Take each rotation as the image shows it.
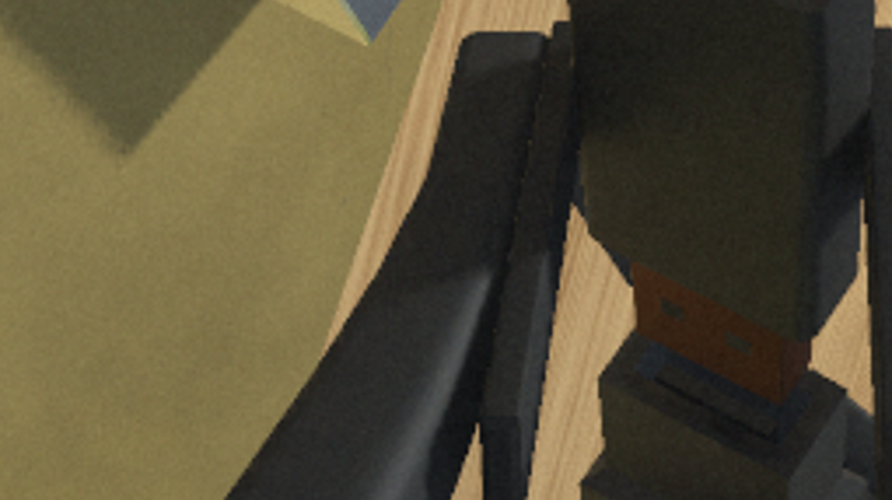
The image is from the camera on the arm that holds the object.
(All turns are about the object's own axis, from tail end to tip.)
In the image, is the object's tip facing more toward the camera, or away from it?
Away

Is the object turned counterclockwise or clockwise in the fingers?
Clockwise
